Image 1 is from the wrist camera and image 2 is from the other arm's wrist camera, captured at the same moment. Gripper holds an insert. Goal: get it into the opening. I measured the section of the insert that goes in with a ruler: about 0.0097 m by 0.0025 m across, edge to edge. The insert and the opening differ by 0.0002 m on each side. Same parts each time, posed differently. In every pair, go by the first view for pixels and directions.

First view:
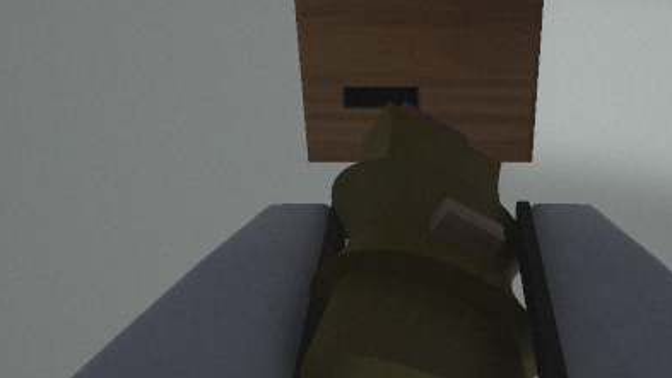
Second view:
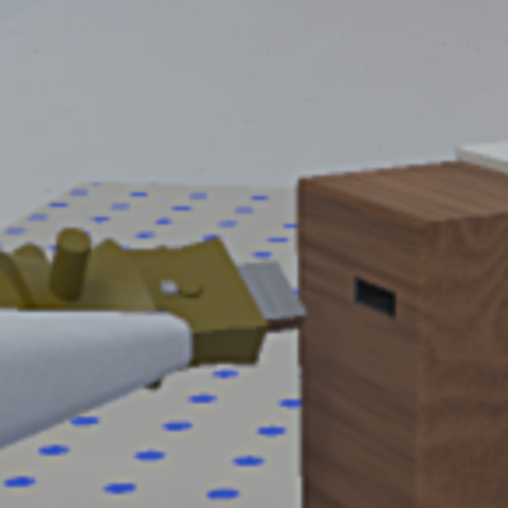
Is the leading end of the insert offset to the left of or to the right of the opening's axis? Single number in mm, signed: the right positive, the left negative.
6.9
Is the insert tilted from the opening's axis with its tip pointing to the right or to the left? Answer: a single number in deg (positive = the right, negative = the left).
0
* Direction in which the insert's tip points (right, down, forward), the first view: [0.00, -0.45, 0.89]

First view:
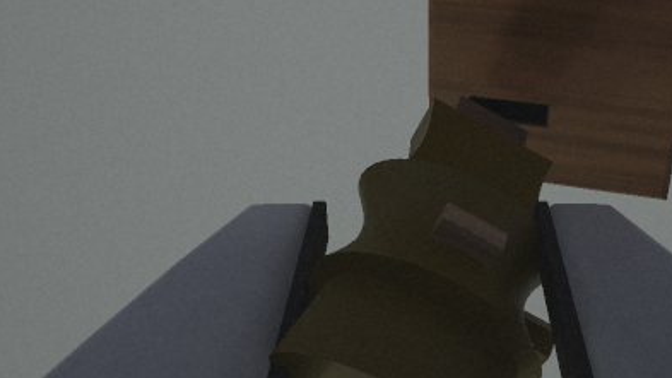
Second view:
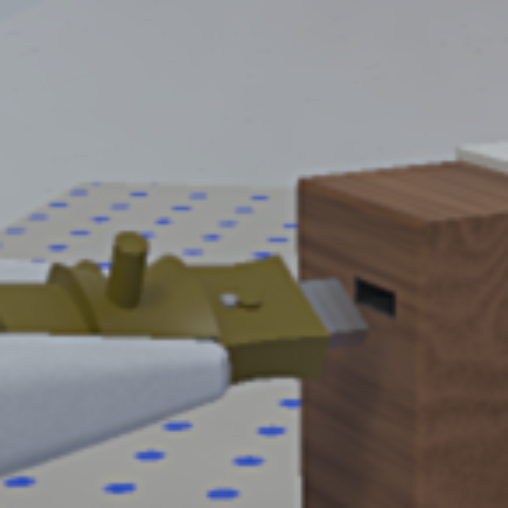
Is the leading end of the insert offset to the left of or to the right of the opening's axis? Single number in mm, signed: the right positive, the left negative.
-1.8
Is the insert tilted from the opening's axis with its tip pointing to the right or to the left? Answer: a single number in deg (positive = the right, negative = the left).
-2
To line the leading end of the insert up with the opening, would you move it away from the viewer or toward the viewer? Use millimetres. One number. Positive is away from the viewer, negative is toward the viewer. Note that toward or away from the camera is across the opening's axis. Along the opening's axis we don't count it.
0.3
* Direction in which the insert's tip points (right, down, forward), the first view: [0.23, -0.48, 0.84]

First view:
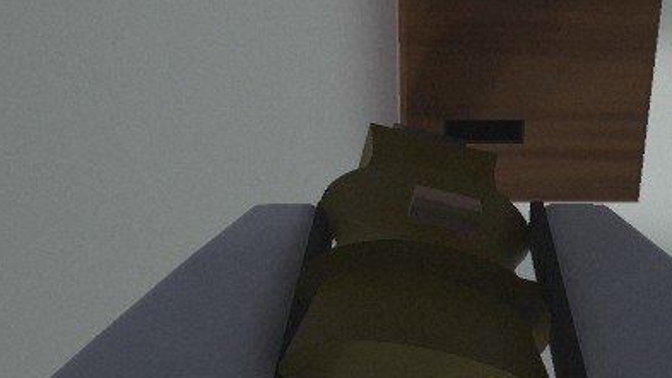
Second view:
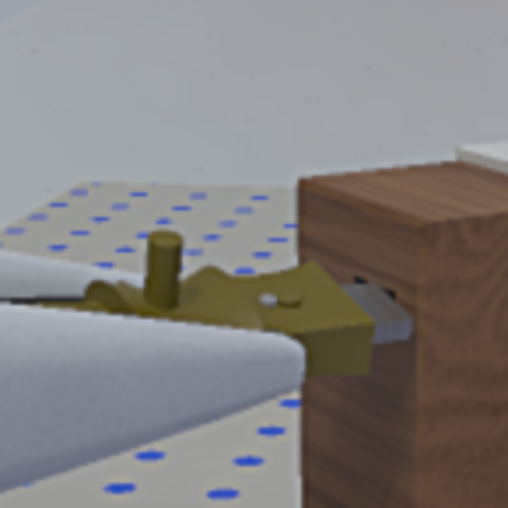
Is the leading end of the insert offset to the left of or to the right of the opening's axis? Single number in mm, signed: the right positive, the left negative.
-7.5
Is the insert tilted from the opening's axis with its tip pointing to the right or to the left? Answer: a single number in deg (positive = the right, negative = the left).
0
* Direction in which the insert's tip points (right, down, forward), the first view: [0.00, -0.36, 0.93]

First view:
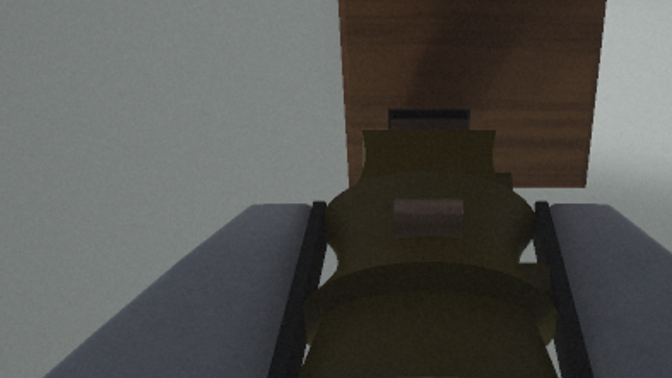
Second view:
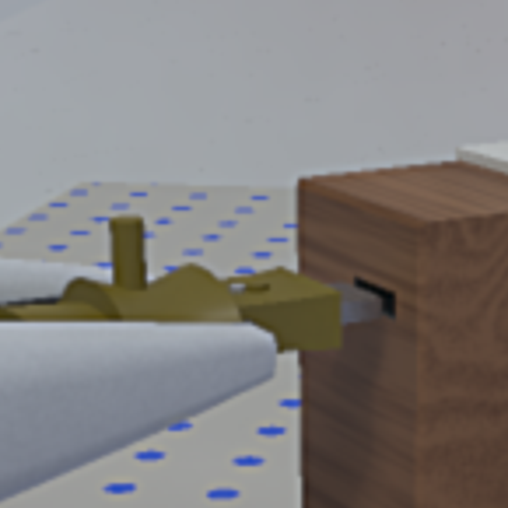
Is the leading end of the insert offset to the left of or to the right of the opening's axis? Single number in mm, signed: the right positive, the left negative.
0.0
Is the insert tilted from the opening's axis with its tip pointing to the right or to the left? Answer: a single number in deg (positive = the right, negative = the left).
0
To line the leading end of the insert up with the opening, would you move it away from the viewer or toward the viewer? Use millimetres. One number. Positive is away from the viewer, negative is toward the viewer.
0.0
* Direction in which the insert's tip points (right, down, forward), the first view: [0.00, -0.44, 0.90]

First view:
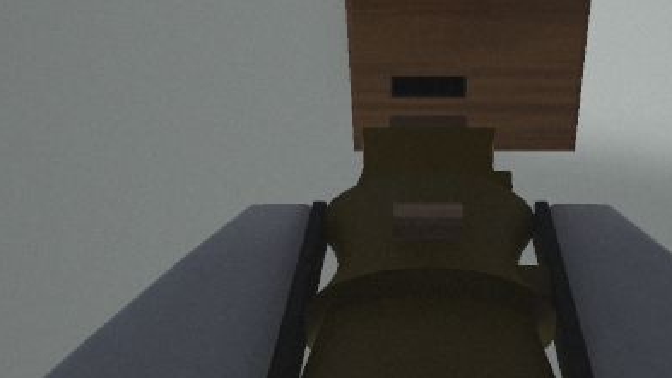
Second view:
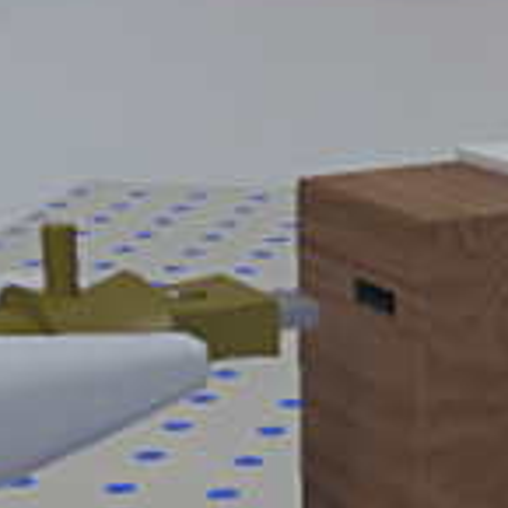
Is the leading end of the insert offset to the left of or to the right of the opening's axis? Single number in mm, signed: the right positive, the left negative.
0.0
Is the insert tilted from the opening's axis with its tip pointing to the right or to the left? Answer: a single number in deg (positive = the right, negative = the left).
0
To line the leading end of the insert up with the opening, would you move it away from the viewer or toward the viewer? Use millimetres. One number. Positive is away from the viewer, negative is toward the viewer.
-0.2
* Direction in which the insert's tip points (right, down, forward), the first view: [0.00, -0.46, 0.89]
